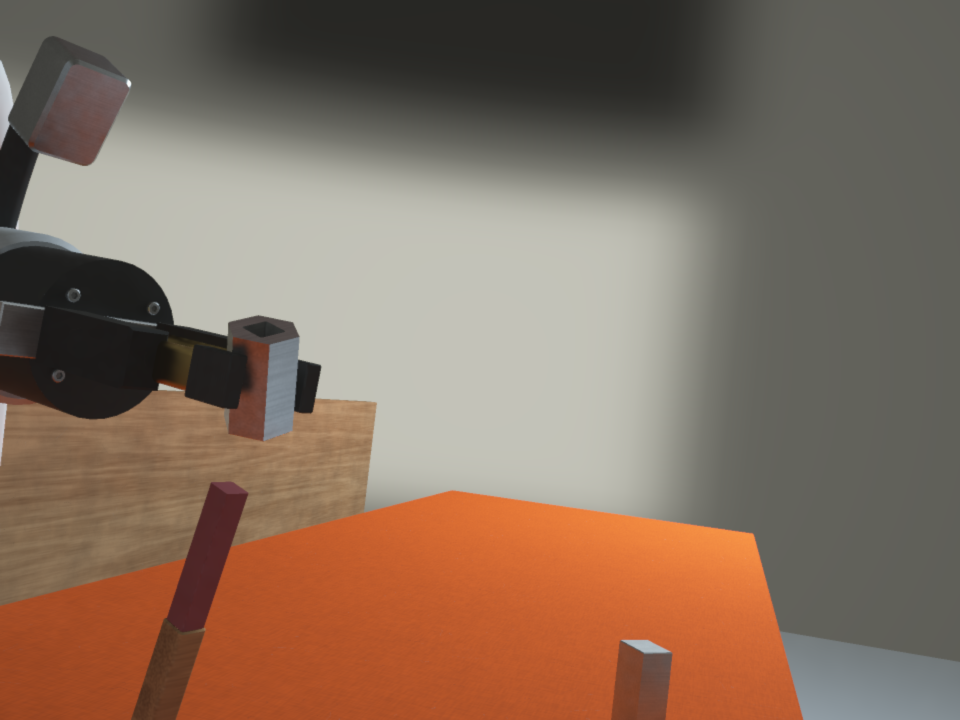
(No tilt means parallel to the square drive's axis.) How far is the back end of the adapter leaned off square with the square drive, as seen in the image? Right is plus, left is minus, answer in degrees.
-13°
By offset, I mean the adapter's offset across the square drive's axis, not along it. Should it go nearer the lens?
No
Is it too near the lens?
Yes
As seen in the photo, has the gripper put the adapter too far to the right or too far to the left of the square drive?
It has put it too far to the right.
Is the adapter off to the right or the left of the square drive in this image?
The right
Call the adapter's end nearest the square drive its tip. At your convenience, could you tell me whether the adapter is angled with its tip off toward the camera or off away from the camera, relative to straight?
Away
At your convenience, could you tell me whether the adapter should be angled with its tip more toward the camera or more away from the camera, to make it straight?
Toward
